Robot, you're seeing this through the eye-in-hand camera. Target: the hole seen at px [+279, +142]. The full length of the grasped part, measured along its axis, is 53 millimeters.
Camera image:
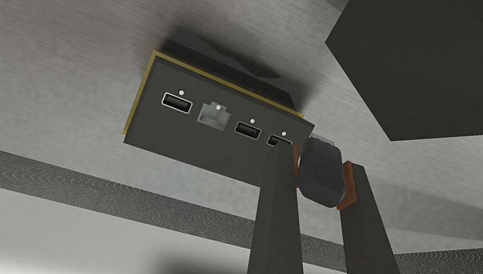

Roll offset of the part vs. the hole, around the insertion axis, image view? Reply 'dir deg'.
ccw 5
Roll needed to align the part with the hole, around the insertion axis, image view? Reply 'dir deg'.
cw 5
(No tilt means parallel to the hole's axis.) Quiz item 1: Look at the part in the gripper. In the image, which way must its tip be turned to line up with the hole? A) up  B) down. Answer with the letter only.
B
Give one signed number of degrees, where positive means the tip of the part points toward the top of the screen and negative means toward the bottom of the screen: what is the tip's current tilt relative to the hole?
4
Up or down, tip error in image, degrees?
Up 4°
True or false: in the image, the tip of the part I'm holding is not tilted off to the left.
True
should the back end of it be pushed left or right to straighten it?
right
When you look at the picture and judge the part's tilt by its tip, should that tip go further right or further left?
The tip should go further left.
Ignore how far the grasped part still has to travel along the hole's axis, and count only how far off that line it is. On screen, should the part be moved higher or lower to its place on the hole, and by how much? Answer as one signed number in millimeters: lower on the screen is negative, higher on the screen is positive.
-2.7 mm
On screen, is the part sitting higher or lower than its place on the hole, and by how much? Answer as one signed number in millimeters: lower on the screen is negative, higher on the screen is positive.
+2.7 mm
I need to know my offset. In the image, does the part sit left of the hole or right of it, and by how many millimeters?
Right of it, 18.4 mm
